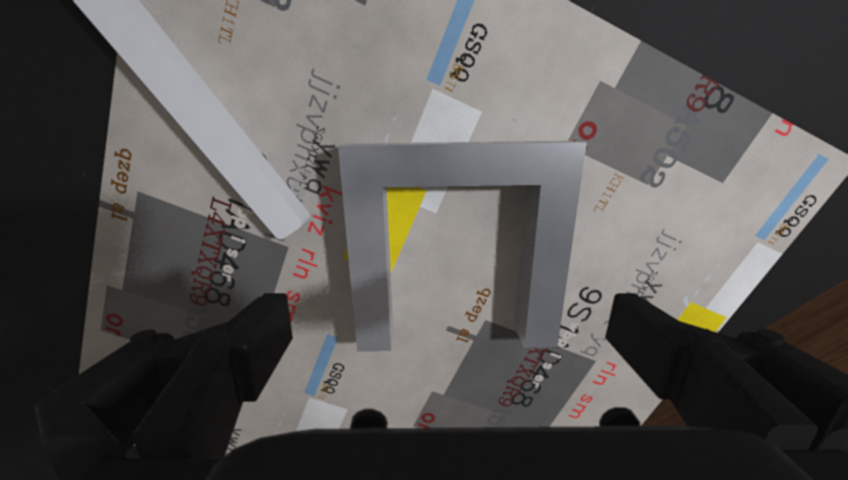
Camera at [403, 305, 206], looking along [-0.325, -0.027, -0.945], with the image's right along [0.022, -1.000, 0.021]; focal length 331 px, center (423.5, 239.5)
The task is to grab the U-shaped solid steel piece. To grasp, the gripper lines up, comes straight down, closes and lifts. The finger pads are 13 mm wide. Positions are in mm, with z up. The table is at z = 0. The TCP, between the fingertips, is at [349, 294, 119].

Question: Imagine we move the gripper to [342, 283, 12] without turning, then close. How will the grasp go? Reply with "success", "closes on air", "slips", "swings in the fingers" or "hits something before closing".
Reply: hits something before closing
